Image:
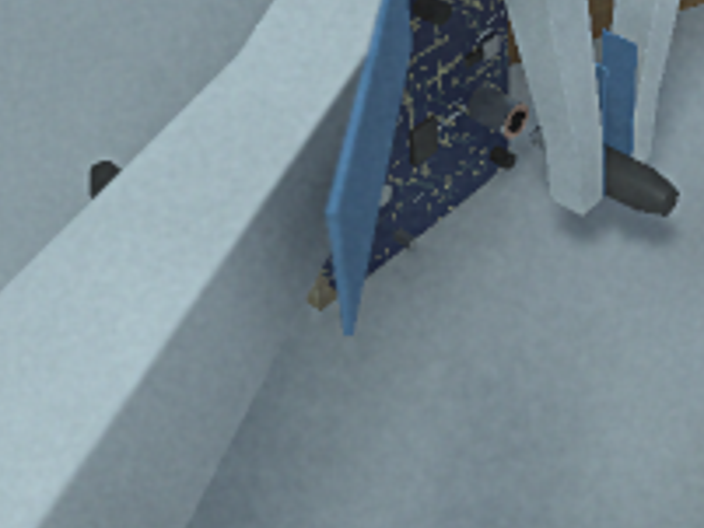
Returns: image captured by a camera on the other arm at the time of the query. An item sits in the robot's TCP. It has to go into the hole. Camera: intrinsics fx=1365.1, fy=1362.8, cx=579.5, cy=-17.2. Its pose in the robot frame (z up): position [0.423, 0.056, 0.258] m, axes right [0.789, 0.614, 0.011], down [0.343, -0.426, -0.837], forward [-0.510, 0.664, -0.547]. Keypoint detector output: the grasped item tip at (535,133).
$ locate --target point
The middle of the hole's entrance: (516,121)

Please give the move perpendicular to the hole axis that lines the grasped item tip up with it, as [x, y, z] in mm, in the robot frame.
[0.0, 2.6, -2.0]
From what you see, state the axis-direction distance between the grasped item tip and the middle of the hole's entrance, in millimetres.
8
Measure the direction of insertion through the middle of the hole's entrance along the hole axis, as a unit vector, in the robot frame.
[-1.00, 0.00, 0.00]
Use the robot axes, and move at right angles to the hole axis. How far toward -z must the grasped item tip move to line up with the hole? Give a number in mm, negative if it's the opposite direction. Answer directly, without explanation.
+2
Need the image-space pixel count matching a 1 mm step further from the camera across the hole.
2.1
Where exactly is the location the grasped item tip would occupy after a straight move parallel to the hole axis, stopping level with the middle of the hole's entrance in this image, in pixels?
(509,120)
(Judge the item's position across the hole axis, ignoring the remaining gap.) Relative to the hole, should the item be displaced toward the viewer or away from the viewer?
Away from the viewer
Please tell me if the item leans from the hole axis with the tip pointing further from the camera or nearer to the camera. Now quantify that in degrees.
1° further
